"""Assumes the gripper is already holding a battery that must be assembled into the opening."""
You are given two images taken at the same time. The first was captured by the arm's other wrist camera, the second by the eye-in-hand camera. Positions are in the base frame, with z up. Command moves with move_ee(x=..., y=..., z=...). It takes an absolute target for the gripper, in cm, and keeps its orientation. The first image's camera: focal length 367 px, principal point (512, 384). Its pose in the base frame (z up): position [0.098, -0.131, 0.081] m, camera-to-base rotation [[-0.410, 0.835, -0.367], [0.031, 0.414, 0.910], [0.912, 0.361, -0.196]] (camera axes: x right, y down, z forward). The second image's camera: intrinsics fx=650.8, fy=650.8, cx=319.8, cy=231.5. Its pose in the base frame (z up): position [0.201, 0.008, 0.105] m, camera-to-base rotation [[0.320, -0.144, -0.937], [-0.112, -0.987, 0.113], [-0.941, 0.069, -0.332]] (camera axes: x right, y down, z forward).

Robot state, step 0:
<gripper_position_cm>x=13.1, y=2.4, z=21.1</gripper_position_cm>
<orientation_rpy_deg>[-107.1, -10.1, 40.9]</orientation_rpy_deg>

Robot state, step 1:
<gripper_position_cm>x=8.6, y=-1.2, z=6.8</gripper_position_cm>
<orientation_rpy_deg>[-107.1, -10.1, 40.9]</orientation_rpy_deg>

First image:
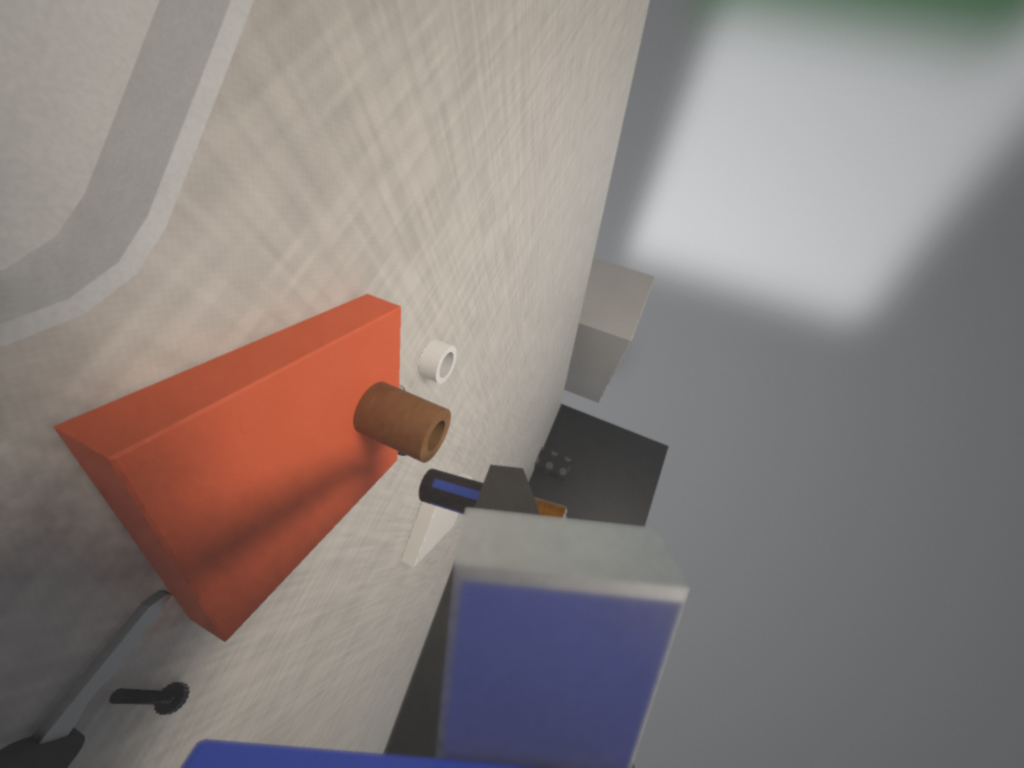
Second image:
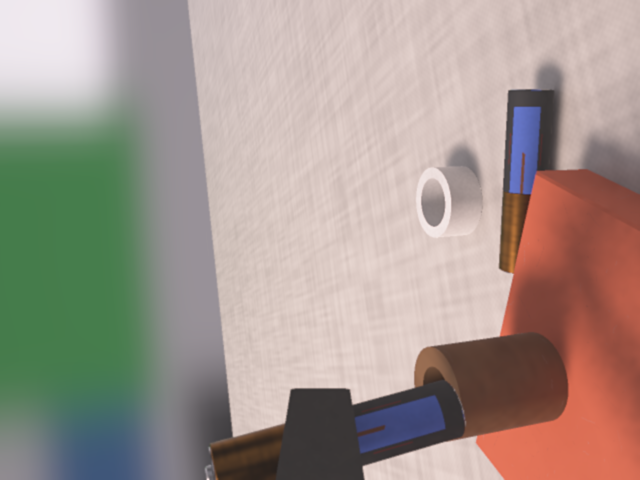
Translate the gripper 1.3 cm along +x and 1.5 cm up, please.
move_ee(x=9.9, y=-1.2, z=8.3)

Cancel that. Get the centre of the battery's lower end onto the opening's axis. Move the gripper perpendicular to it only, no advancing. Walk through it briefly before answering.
Now at x=8.6, y=-1.2, z=6.8
Move by x=-1.5, y=0.0, z=0.0
x: 8.6 - 1.5 = 7.1
y: -1.2 + 0.0 = -1.2
z: 6.8 + 0.0 = 6.8
Answer: move_ee(x=7.1, y=-1.2, z=6.8)

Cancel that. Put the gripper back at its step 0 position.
move_ee(x=13.1, y=2.4, z=21.1)
